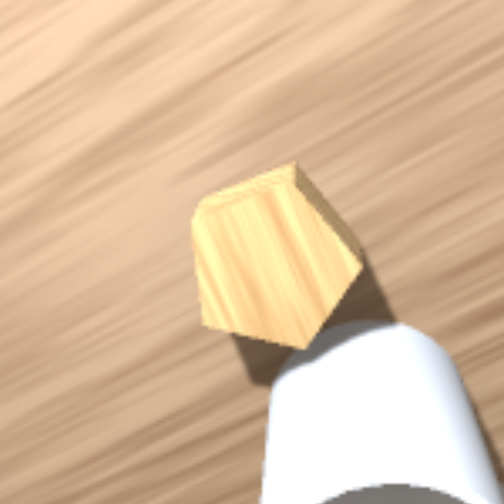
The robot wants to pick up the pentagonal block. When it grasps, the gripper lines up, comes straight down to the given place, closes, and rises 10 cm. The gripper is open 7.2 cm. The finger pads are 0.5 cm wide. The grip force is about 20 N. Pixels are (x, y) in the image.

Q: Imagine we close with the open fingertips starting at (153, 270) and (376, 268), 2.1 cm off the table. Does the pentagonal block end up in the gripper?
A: Yes.
